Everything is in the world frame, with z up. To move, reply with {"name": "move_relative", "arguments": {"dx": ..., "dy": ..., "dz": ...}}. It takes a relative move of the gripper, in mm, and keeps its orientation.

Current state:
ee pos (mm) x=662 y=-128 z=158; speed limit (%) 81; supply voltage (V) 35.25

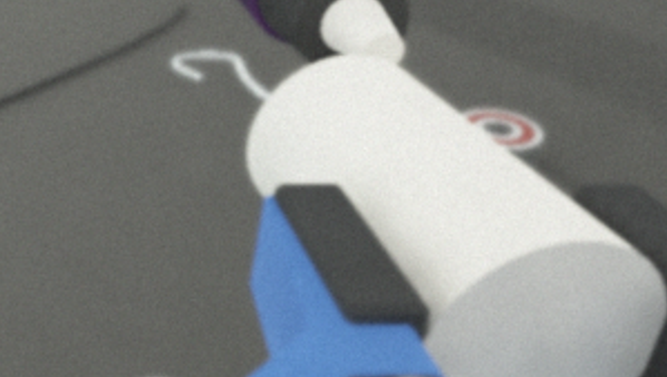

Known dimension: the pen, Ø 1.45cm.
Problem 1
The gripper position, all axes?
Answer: x=662 y=-128 z=158

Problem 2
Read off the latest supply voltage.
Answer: 35.25 V
